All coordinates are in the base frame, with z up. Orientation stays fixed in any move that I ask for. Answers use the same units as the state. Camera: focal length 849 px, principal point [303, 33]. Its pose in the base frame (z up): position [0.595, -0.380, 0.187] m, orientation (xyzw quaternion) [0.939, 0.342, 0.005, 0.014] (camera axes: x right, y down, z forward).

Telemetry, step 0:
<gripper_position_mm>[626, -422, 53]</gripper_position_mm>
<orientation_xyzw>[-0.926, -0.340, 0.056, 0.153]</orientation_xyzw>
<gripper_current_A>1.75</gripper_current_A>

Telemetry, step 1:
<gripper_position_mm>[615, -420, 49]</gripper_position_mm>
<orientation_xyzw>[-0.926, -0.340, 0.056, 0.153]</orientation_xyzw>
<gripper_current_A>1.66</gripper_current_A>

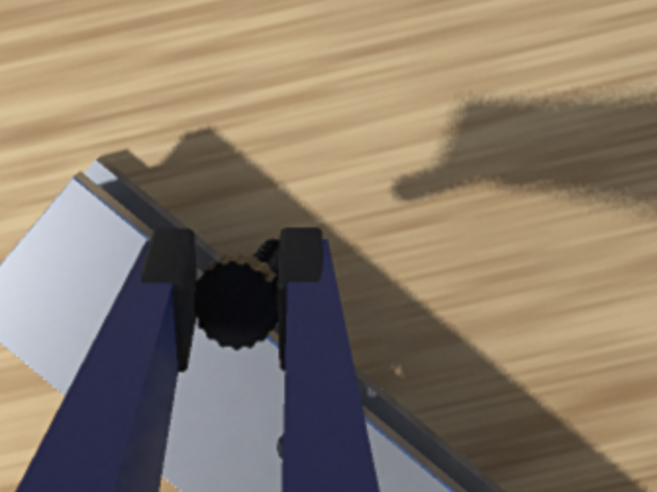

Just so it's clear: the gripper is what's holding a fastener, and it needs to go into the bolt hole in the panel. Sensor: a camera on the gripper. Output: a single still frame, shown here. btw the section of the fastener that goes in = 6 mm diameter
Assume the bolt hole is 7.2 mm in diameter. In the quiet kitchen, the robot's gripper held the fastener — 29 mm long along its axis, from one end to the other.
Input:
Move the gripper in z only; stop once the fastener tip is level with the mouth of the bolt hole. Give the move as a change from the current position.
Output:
[0, 0, -2]

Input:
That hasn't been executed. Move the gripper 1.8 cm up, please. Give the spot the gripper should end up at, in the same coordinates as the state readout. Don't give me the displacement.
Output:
[615, -420, 67]
